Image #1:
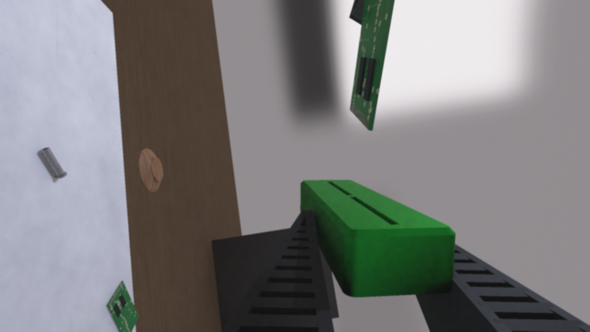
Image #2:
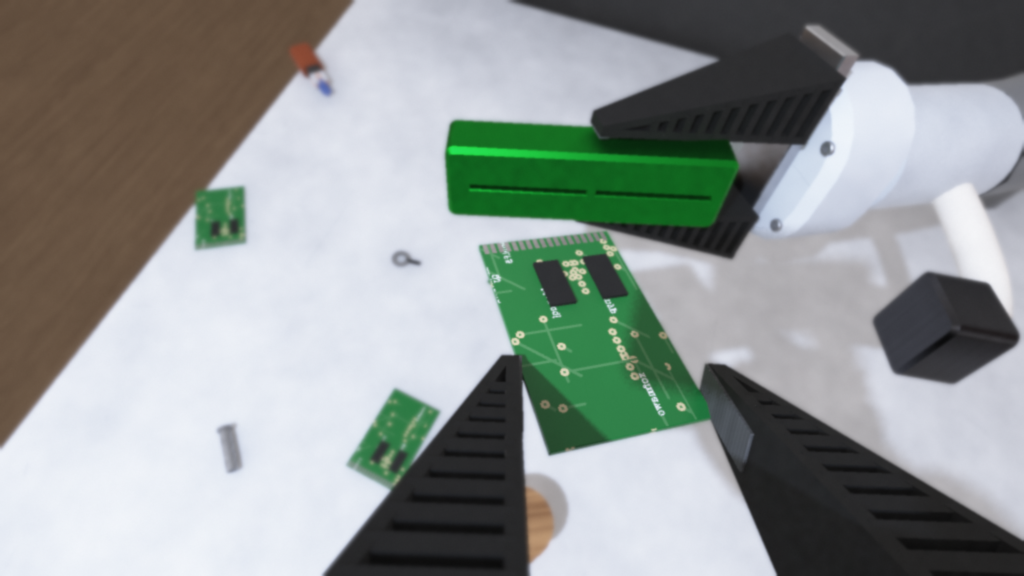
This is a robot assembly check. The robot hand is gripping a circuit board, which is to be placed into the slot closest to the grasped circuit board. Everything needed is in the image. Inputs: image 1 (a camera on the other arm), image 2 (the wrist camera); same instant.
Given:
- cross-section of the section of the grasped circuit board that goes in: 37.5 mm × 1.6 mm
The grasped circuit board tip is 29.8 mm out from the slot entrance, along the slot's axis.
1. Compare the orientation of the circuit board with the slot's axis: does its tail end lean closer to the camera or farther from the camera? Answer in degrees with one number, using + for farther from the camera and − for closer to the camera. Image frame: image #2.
-1

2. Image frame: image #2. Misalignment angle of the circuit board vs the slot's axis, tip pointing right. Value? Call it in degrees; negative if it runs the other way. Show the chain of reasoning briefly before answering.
Tip at (544, 239)
50 mm back along its center line: (614, 392)
If it were straight, that would be at (547, 402)
The difference has a component of 67.3 px right
At about 4.61 px/mm, that's 67.3 / 4.61 = 14.6 mm
Its tail end leans asin(14.6 / 50) = 17° that way, so its tip points left
Answer: -17

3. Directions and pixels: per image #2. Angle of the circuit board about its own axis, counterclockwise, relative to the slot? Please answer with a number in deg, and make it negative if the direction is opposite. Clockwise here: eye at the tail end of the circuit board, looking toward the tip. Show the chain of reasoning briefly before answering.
Across its tip, its midline runs from (478, 246) to (605, 232)
Matched to the slot, that would run from (478, 250) to (606, 228)
So it's rolled about 4° clockwise
Answer: -4

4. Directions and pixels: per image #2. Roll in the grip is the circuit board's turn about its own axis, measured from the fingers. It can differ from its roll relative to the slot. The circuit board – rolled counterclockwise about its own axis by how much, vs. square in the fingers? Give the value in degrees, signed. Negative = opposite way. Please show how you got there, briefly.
Across its tip, its midline runs from (478, 246) to (605, 232)
Square in the fingers, that would run from (478, 249) to (606, 229)
So it's rolled about 4° clockwise
Answer: -4

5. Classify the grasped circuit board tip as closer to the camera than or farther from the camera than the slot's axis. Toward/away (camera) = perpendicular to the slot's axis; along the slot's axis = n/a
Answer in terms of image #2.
Closer
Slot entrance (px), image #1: (338, 187)
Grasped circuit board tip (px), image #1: (359, 119)
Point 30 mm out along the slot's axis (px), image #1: (339, 119)
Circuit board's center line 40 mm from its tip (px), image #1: (375, 15)
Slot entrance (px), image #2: (528, 190)
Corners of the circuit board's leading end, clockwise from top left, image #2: (478, 244), (606, 230), (605, 234), (478, 248)
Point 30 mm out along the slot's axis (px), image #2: (528, 258)
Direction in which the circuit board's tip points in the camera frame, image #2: [-0.27, -0.73, 0.63]
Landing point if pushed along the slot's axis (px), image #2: (542, 171)
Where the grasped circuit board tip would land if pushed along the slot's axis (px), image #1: (357, 188)

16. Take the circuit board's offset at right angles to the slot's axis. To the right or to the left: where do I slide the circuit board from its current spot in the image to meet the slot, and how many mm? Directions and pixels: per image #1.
To the left, 8.6 mm
